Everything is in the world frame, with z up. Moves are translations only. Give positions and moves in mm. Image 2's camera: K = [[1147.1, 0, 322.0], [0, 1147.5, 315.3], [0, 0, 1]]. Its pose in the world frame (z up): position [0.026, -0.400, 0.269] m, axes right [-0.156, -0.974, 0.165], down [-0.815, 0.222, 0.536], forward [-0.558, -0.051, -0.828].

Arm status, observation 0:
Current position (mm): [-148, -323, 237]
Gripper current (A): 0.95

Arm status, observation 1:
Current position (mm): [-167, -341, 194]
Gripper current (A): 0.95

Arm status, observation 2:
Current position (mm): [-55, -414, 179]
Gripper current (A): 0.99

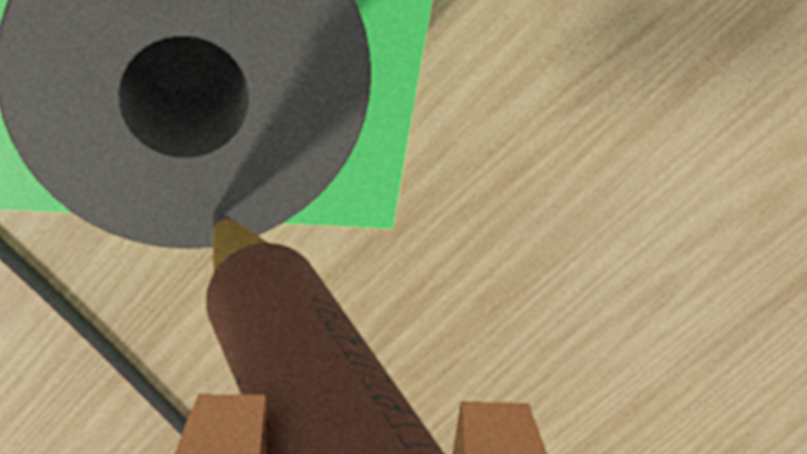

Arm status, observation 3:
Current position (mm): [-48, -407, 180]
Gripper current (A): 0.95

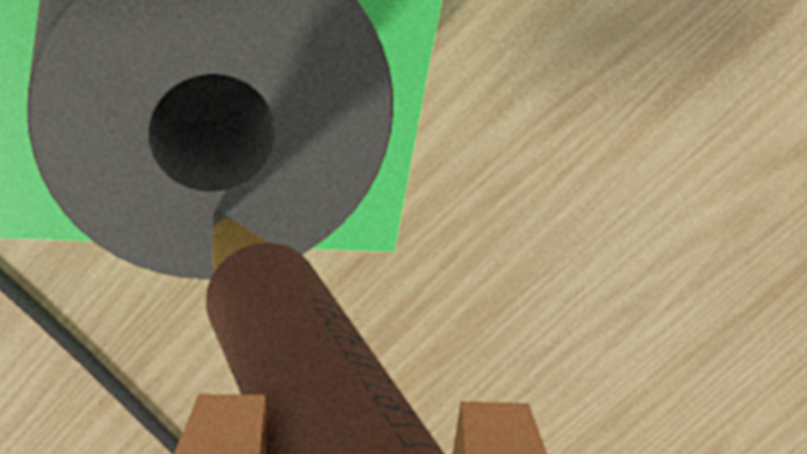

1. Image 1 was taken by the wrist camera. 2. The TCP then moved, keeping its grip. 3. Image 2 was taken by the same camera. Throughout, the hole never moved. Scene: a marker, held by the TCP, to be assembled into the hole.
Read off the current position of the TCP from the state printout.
[-48, -407, 180]
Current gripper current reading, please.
0.95 A
